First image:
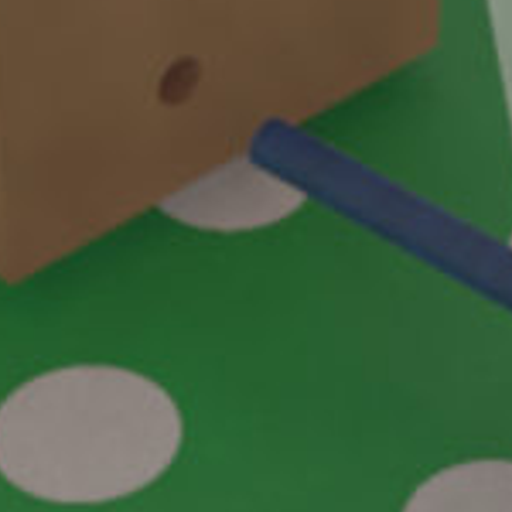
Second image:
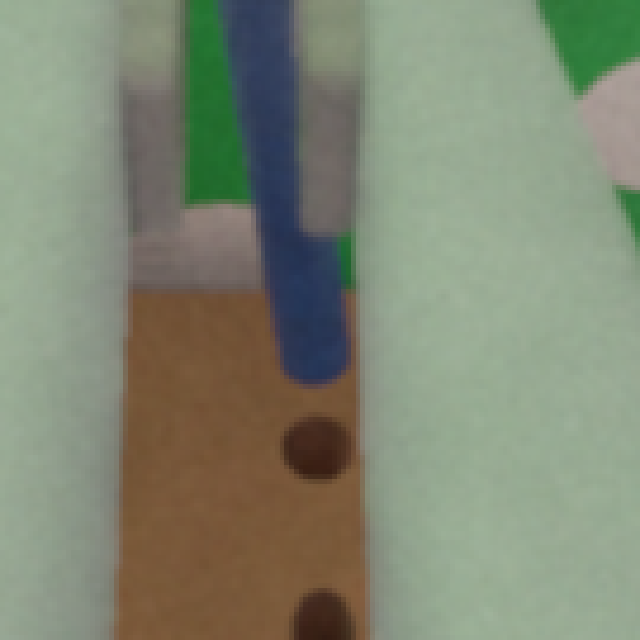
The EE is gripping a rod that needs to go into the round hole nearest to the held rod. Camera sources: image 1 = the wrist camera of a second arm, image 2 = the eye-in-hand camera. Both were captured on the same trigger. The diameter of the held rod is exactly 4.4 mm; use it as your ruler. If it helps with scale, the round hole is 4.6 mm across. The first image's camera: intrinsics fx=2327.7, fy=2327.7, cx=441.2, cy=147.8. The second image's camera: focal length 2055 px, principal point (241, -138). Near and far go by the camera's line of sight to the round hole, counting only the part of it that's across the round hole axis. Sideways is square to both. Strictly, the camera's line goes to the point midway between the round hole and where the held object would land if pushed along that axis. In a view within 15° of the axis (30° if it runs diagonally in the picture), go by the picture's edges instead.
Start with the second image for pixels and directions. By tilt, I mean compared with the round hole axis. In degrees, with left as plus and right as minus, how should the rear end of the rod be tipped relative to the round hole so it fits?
-6°
